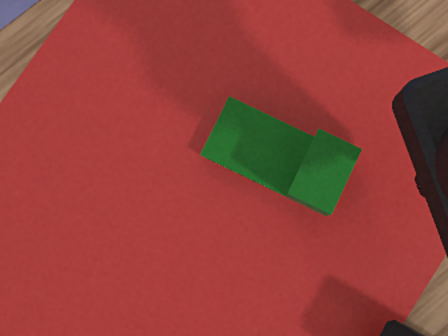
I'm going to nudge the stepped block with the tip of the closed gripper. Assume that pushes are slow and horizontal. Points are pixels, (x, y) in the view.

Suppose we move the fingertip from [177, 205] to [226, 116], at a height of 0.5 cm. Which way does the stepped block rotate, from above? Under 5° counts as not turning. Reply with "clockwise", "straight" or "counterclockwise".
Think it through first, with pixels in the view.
In the view, it goes mostly up.
The center of mass is at [301, 165].
The push's line passes left of the center of mass.
Pushing up, left of the center of mass, turns it clockwise.
Answer: clockwise
